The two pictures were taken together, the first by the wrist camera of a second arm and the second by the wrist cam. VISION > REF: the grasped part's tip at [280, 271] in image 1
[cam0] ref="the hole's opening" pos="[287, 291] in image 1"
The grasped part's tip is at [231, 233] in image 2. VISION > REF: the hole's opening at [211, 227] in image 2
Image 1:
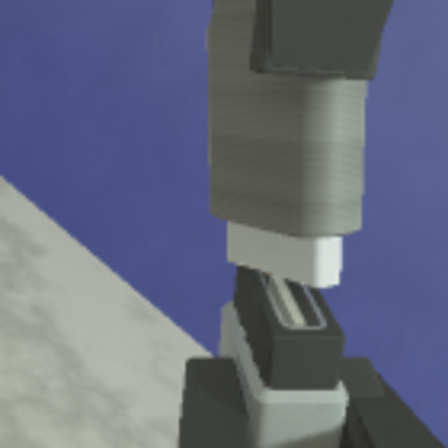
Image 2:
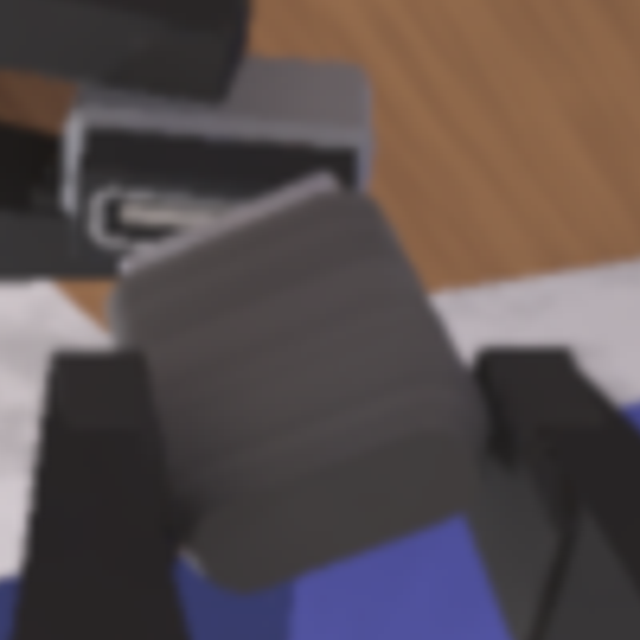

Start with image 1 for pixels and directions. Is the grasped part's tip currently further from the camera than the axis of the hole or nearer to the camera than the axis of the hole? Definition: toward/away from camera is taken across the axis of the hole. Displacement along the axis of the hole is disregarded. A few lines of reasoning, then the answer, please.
Image 1: tip at [280, 271], hole at [287, 291]
Image 2: tip at [231, 233], hole at [211, 227]
Let g be the gap along the axis, d the offset away from image 1's camera, and s the offset to the right in image 1
s ≈ -1.4 mm
In image 1 it looks 2.7 mm out along the axis: 0.9 g + 0.45 d = 2.7
In image 2 it looks 1.9 mm across the axis (right is positive): 0.96 d - 0.29 s = 1.9
Solving: g = 2.2 mm, d = 1.6 mm
Answer: Further

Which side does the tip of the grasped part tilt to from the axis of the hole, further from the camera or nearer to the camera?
Nearer

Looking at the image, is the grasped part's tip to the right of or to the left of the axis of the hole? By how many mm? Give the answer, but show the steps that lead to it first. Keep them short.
Tip at [280, 271], hole at [287, 291]
Gap along the axis ≈ 2.2 mm
Pushed straight in, it lands at [278, 285]
Its miss has a component of 9.8 px to the left
Scale that way ≈ 7.18 px/mm
Offset = 9.8 / 7.18 = 1.4 mm
Answer: Left, 1.4 mm

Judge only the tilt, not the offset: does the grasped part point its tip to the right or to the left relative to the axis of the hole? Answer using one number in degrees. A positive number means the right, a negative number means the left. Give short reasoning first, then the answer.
Tip at [280, 271]
20 mm back along its center line: [281, 130]
If it were straight, that would be at [297, 136]
The difference has a component of 16.9 px to the left
At about 7.61 px/mm, that's 16.9 / 7.61 = 2.2 mm
Its rear end leans asin(2.2 / 20) = 6° that way, so its tip points to the right
Answer: 6

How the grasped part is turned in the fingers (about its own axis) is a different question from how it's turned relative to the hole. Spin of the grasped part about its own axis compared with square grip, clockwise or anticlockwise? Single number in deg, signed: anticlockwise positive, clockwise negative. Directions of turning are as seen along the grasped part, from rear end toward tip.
26

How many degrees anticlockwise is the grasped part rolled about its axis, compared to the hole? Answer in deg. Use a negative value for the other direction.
26
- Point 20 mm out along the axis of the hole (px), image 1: [305, 156]
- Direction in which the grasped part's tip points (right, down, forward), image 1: [0.06, 0.96, 0.27]
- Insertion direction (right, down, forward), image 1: [0.00, 0.89, 0.46]
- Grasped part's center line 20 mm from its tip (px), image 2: [277, 357]
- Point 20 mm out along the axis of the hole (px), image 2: [201, 356]
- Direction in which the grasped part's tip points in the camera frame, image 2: [0.00, -0.47, 0.88]
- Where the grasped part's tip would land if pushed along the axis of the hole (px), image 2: [232, 220]

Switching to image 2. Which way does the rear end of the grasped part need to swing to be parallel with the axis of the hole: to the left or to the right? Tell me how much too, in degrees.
Left, 12°

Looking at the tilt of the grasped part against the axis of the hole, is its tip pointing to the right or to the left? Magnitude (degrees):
Left, 12°

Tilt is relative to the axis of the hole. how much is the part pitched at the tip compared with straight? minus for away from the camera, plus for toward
-3°
